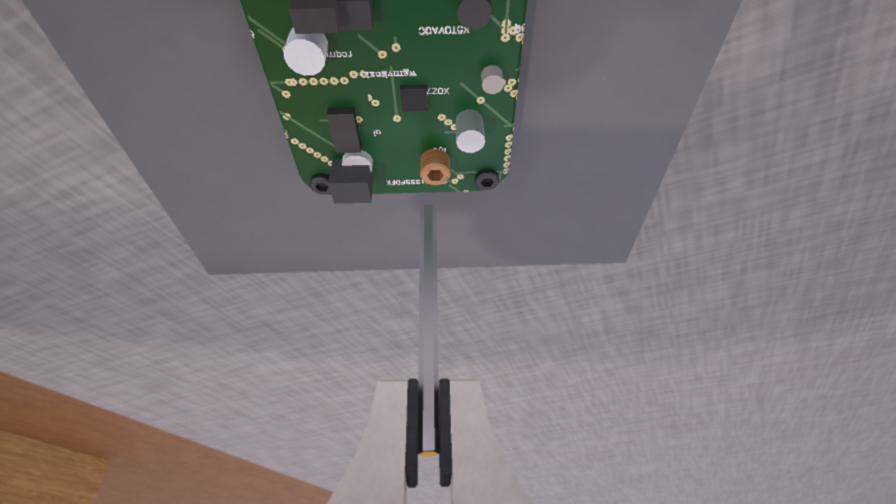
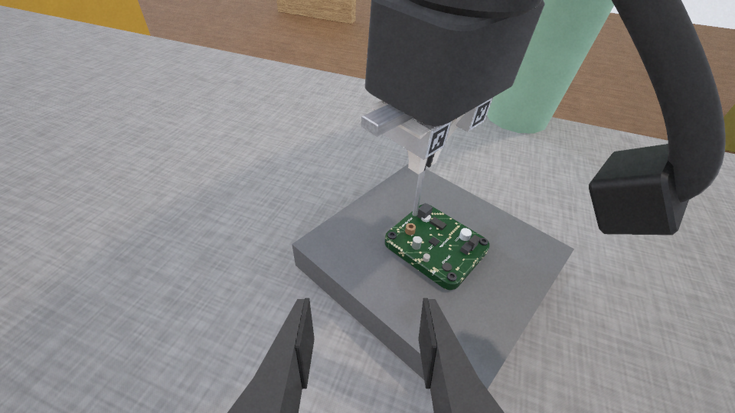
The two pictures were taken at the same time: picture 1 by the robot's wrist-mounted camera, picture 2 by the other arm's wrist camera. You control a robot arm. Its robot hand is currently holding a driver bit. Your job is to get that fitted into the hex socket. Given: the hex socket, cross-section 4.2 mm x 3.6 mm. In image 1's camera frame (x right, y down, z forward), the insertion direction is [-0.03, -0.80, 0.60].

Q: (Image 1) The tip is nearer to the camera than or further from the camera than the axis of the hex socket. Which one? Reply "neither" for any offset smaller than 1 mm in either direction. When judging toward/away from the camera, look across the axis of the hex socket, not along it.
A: neither

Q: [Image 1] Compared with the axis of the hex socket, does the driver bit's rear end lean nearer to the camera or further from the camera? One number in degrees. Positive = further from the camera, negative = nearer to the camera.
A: 1

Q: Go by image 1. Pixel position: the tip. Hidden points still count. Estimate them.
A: (428, 209)

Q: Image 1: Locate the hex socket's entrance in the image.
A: (435, 175)

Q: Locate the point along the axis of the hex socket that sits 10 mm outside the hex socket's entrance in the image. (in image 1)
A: (435, 207)

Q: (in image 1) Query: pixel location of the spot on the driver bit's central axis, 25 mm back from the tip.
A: (428, 307)

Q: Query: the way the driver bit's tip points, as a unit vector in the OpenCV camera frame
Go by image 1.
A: [-0.03, -0.81, 0.59]

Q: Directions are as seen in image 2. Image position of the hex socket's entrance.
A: (411, 226)

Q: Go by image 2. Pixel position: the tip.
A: (414, 214)

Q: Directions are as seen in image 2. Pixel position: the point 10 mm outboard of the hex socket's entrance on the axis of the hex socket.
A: (412, 216)

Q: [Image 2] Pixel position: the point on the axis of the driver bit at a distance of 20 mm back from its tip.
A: (418, 192)

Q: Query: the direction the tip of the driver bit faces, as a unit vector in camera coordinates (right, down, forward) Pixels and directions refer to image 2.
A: [-0.03, 0.73, 0.68]

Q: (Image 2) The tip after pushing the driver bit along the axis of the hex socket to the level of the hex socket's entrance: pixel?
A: (412, 225)

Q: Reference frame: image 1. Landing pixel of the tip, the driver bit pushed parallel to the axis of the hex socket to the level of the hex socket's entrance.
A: (428, 175)

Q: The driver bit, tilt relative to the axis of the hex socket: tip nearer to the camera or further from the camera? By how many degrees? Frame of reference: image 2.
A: 1° nearer
